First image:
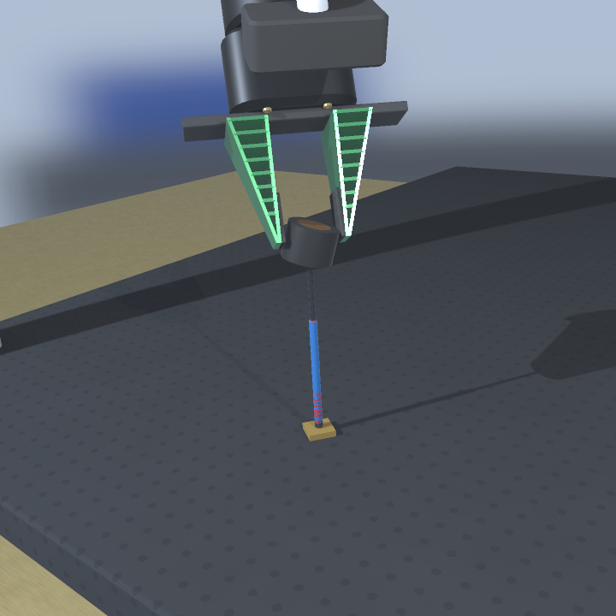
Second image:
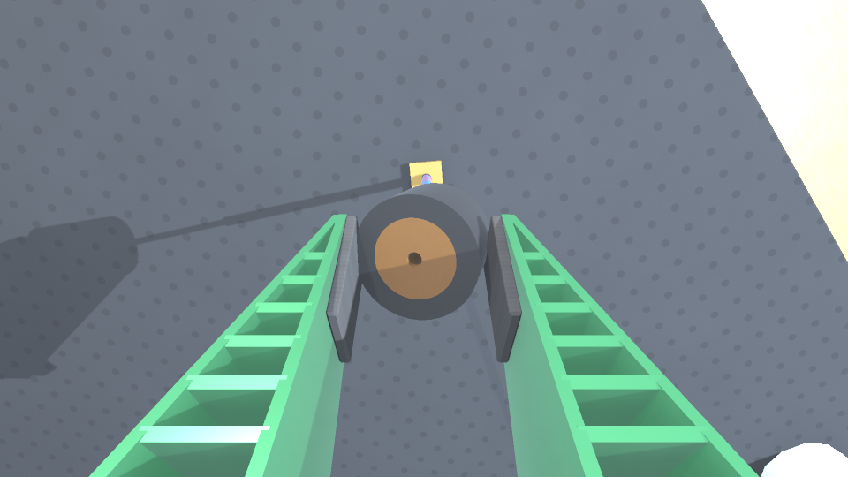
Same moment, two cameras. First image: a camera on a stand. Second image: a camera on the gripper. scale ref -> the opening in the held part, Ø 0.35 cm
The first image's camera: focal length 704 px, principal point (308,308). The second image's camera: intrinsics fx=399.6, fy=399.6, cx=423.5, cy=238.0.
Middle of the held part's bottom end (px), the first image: (306,260)
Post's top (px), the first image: (310,269)
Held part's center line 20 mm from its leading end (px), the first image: (313,226)
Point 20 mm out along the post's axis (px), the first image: (308,235)
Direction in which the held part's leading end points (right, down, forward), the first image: [-0.22, 0.92, 0.33]
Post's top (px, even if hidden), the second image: (428,231)
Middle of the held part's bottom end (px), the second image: (436,236)
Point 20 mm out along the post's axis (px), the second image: (429,254)
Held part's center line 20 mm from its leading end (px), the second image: (415,258)
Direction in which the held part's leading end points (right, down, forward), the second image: [0.27, -0.25, 0.93]
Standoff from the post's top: 5.6 mm
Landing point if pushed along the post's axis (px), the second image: (436,230)
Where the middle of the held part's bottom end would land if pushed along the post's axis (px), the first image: (306,269)
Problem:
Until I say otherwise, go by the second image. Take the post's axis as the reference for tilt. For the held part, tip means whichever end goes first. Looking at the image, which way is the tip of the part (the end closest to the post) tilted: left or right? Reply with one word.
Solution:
right
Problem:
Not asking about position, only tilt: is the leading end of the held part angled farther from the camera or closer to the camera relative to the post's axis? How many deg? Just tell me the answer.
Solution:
Farther, 3.1°
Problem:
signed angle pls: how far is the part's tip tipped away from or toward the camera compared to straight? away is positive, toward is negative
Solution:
+3.1°
